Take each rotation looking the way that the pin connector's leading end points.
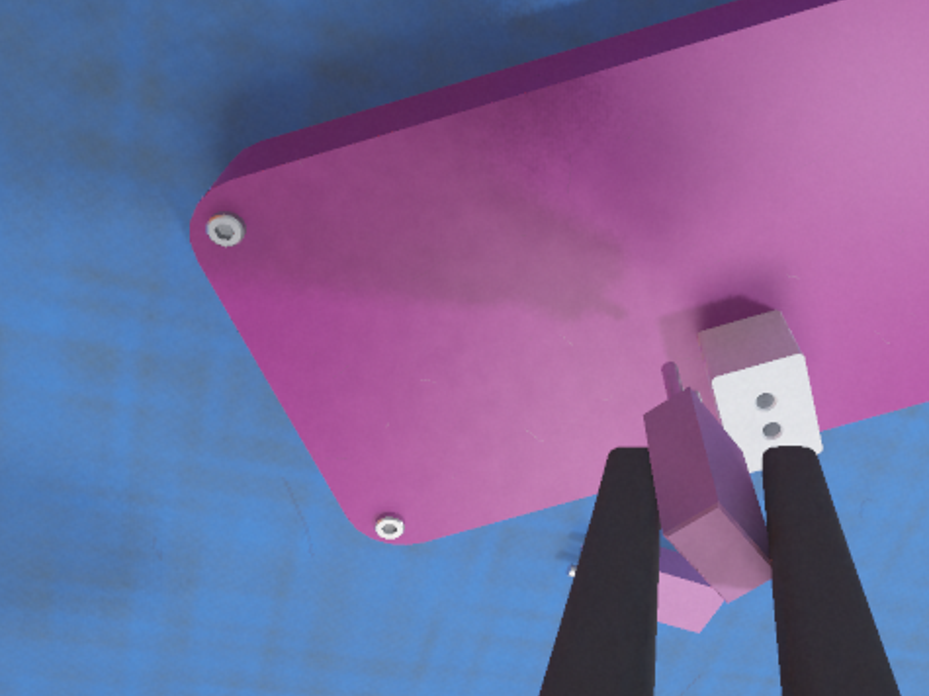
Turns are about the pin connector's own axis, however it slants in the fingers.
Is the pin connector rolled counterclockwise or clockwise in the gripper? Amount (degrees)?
counterclockwise, 31 degrees
